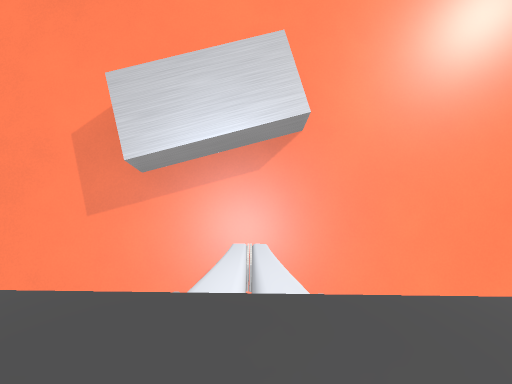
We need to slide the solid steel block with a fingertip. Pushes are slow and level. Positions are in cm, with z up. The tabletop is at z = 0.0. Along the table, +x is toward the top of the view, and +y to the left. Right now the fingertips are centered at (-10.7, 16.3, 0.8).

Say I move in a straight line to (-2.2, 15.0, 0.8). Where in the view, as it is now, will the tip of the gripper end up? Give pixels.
(278, 57)

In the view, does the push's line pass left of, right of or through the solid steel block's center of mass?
Right of it

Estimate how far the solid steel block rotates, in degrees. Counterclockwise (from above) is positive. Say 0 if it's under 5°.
42
